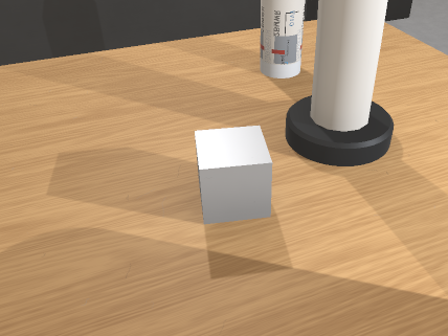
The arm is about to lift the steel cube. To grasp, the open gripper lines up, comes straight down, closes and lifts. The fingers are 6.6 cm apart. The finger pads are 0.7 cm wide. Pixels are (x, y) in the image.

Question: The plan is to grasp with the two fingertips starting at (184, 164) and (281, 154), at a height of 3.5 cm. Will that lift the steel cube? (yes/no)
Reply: yes
